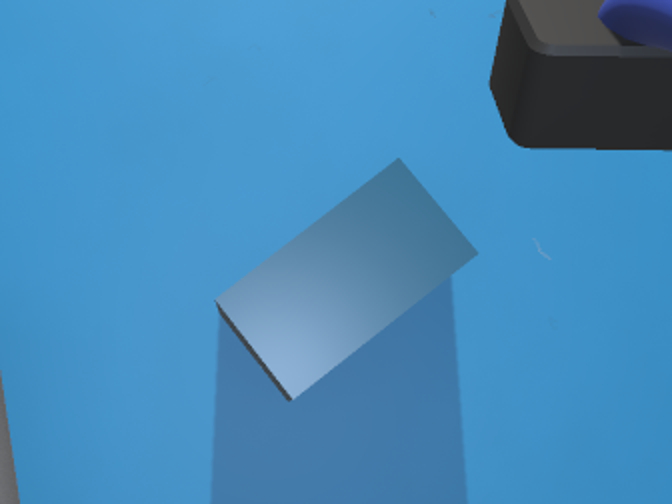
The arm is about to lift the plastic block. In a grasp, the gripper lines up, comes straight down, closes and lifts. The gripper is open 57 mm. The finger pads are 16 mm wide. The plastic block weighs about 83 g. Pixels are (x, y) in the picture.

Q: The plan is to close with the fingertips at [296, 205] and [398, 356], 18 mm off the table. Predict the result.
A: It's held firmly, and lifts cleanly.
